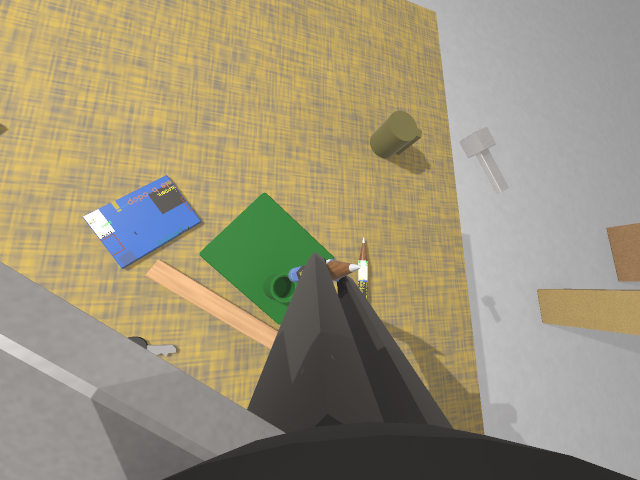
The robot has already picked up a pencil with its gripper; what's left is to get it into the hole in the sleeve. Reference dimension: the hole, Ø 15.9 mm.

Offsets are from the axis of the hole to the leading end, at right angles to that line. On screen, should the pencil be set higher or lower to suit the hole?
lower
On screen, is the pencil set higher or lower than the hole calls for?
higher
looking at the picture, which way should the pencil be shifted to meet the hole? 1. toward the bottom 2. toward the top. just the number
1
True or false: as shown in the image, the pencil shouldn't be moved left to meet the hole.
False
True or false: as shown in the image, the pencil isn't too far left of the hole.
True
